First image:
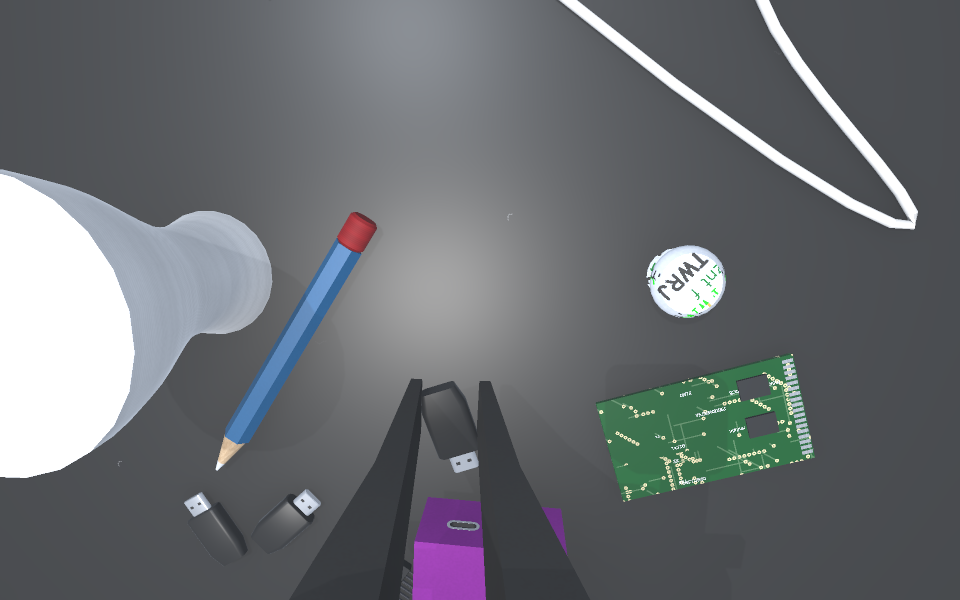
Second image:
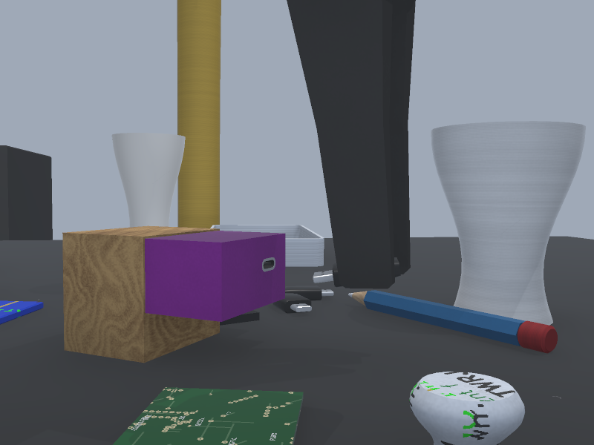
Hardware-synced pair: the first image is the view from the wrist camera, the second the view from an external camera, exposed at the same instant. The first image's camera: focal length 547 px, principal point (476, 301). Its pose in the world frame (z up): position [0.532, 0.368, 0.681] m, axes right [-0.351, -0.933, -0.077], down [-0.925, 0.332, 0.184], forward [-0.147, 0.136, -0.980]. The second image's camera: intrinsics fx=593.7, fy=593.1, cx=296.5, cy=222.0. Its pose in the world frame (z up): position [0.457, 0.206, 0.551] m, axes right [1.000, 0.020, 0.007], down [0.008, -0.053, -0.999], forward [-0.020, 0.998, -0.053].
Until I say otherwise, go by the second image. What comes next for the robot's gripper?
Tilt the held plug's tail end 12° toward the bottom of the picture and 18° toward the viewer, pivoting on its tip. Twist it 6° clockwise, as seen from its tail end. Move the held plug 3.7 mm toward the top of the picture and 0.6 mm toward the viewer. Then guide it straight in.
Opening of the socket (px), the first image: (463, 525)
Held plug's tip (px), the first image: (466, 468)
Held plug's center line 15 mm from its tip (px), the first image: (452, 428)
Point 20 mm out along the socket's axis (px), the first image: (466, 467)
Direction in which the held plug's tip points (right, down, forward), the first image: [0.30, 0.91, 0.30]
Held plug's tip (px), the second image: (313, 277)
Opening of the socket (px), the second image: (268, 264)
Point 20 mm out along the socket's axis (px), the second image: (320, 267)
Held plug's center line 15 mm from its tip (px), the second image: (356, 272)
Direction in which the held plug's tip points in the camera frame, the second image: [-0.99, 0.14, 0.09]
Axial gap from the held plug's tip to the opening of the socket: 17.7 mm
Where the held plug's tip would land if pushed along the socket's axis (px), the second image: (268, 274)
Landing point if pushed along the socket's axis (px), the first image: (464, 518)
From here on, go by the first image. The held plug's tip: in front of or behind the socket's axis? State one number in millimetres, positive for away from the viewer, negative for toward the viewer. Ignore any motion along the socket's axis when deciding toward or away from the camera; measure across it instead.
3.7
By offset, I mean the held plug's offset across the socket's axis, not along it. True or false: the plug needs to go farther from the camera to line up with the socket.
False
